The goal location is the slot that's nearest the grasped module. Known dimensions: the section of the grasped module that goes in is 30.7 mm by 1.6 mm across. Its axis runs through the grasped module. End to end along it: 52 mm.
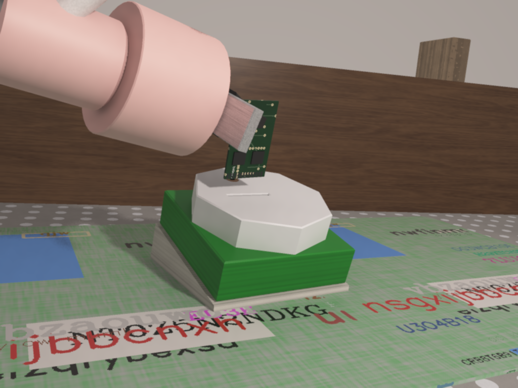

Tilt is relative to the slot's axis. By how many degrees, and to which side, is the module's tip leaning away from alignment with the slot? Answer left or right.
2 degrees, right
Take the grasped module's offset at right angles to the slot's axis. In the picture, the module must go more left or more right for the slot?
More right
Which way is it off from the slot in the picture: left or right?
Left
